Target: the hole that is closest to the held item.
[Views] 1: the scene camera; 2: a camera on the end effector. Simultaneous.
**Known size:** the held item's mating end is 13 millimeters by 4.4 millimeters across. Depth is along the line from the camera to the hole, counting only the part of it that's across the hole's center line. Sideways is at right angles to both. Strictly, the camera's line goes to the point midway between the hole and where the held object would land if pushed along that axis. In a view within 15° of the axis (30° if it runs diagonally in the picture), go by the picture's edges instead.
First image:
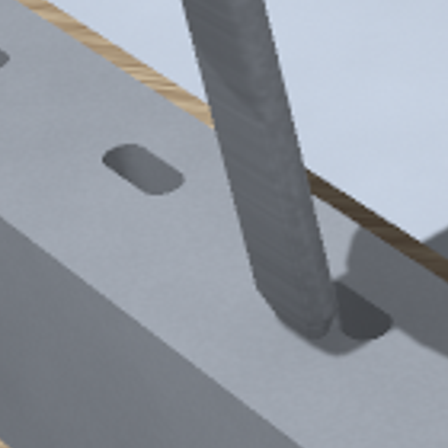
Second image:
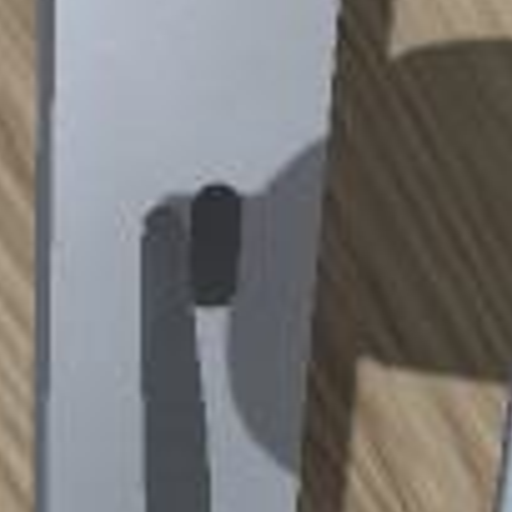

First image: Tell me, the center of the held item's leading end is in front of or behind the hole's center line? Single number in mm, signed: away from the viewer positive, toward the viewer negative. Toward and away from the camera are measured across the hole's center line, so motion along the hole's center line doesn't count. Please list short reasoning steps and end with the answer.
The first image: leading end at (303, 323), hole at (345, 309)
The second image: leading end at (160, 254), hole at (214, 246)
Let g be the gap along the axis, d the offset away from the first image's camera, and s the offset to the right in the first image
s ≈ -4.9 mm
In the first image it looks -0.7 mm out along the axis: 0.8 g + 0.6 d + 0.01 s = -0.7
In the second image it looks -5.5 mm across the axis (right is positive): 0.82 d + 0.58 s = -5.5
Solving: g = 1.6 mm, d = -3.2 mm
Final answer: -3.2
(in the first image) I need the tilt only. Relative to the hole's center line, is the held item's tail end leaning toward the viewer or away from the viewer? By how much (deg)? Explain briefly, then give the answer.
Leading end at (303, 323)
30 mm back along its center line: (249, 108)
If it were straight, that would be at (274, 102)
The difference has a component of 1.2 px toward the viewer
At about 4.83 px/mm, that's 1.2 / 4.83 = 0.2 mm
Its tail end leans asin(0.2 / 30) = 0° that way
Final answer: 0 deg
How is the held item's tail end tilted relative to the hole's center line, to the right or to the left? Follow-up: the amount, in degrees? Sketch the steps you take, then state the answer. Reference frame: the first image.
Leading end at (303, 323)
30 mm back along its center line: (249, 108)
If it were straight, that would be at (274, 102)
The difference has a component of 25.7 px to the left
At about 9.47 px/mm, that's 25.7 / 9.47 = 2.7 mm
Its tail end leans asin(2.7 / 30) = 5° that way, so its leading end points to the right
Final answer: left, 5 deg
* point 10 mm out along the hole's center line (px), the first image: (337, 239)
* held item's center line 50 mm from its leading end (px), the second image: (172, 431)
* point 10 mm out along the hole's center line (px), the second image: (226, 278)
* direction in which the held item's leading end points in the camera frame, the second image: [0.07, -0.39, 0.92]
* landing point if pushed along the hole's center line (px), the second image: (159, 249)
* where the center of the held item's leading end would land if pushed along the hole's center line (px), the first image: (305, 334)
